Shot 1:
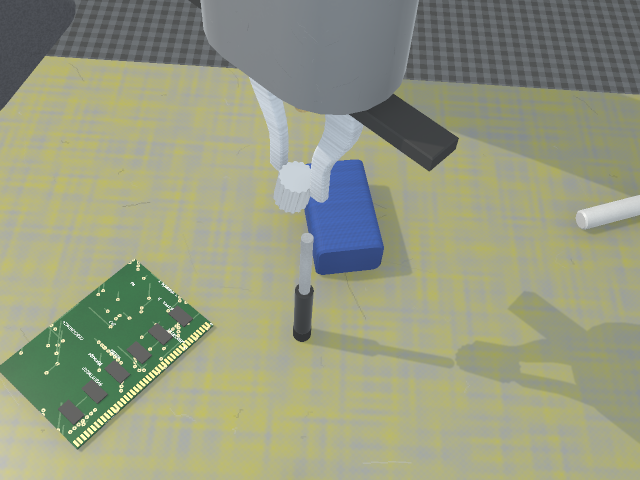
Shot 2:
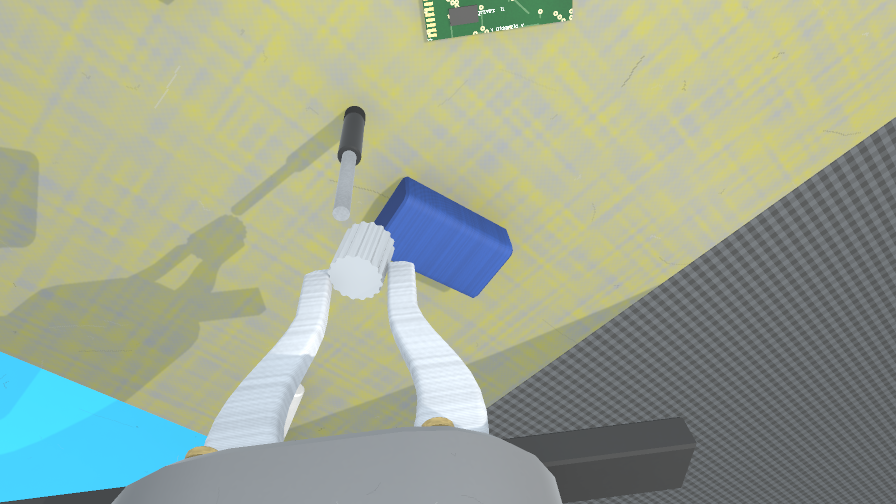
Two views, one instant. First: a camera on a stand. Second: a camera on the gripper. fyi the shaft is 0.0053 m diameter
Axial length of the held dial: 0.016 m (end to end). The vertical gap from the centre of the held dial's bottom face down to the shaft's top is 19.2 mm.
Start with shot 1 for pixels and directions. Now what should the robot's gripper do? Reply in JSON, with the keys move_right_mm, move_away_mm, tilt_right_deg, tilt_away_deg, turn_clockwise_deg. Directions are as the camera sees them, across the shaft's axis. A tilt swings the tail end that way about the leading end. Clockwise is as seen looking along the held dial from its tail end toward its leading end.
{"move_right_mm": 7.3, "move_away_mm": -6.0, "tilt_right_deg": -8, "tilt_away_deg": 8, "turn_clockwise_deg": 0}
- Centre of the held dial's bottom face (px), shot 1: (291, 197)
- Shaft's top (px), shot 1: (307, 237)
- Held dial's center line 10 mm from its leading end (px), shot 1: (294, 185)
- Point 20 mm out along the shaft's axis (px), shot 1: (308, 209)
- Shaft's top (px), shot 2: (341, 213)
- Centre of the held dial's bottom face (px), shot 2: (369, 243)
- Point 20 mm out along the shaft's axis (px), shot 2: (336, 249)
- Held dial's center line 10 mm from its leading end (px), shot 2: (361, 263)
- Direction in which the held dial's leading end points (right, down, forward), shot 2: [0.10, -0.57, 0.82]
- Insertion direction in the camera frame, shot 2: [-0.10, -0.57, 0.82]
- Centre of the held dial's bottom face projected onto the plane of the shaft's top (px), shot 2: (371, 209)
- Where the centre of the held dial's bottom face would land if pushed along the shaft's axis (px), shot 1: (290, 225)
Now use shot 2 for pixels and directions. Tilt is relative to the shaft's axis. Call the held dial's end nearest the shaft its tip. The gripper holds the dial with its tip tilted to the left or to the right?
The tip is tilted to the right.
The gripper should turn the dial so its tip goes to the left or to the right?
So the tip goes to the left.
